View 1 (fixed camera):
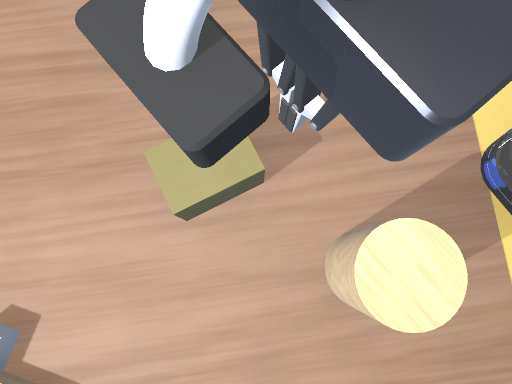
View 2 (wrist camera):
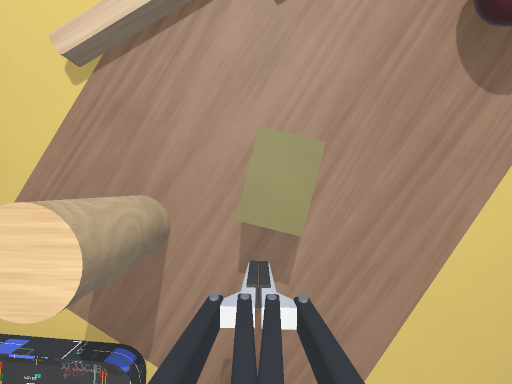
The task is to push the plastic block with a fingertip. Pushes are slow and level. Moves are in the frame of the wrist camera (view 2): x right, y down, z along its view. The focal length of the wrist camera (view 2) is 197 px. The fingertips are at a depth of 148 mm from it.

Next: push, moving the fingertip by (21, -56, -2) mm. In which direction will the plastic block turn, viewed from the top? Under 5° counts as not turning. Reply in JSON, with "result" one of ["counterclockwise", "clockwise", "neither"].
{"result": "counterclockwise"}
